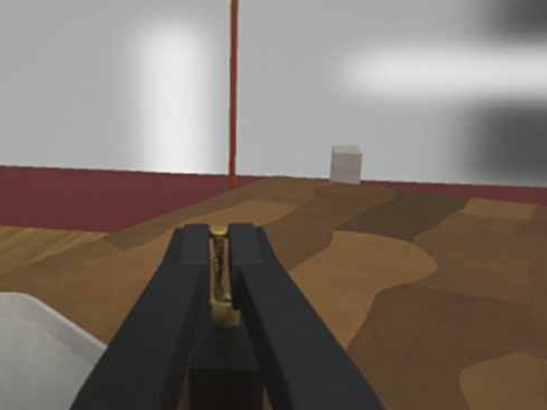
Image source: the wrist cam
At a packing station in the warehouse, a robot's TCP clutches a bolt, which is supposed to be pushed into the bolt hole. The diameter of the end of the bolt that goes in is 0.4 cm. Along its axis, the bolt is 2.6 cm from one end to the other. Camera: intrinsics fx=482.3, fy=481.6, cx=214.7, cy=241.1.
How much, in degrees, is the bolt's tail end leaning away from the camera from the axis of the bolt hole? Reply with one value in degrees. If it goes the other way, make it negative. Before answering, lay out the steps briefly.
Leading end at [219, 299]
20 mm back along its center line: [219, 246]
If it were straight, that would be at [219, 244]
The difference has a component of 1.7 px closer to the camera
At about 1.01 px/mm, that's 1.7 / 1.01 = 1.7 mm
Its tail end leans asin(1.7 / 20) = 5° that way, so its leading end points farther from the camera
Final answer: -5

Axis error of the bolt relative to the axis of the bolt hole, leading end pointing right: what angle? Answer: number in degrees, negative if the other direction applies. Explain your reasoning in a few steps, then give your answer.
Leading end at [219, 299]
20 mm back along its center line: [219, 246]
If it were straight, that would be at [219, 244]
The difference has a component of 0.8 px left
At about 3.05 px/mm, that's 0.8 / 3.05 = 0.3 mm
Its tail end leans asin(0.3 / 20) = 1° that way, so its leading end points right
Final answer: 1

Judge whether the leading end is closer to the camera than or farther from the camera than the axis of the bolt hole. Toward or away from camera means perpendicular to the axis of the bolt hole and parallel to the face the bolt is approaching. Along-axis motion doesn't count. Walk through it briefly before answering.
Leading end at [219, 299], bolt hole at [226, 299]
Gap along the axis ≈ 7.2 mm
Pushed straight in, it lands at [219, 318]
Its miss has a component of 19.0 px closer to the camera
Scale that way ≈ 1.26 px/mm
Offset = 19.0 / 1.26 = 15.1 mm
Final answer: Closer

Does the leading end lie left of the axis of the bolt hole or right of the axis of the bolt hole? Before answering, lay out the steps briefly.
Leading end at [219, 299], bolt hole at [226, 299]
Gap along the axis ≈ 7.2 mm
Pushed straight in, it lands at [219, 318]
Its miss has a component of 6.8 px left
Scale that way ≈ 2.76 px/mm
Offset = 6.8 / 2.76 = 2.5 mm
Final answer: Left
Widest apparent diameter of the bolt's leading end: 11 px
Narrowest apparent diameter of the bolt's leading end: 6 px
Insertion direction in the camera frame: [0.00, 0.95, 0.32]
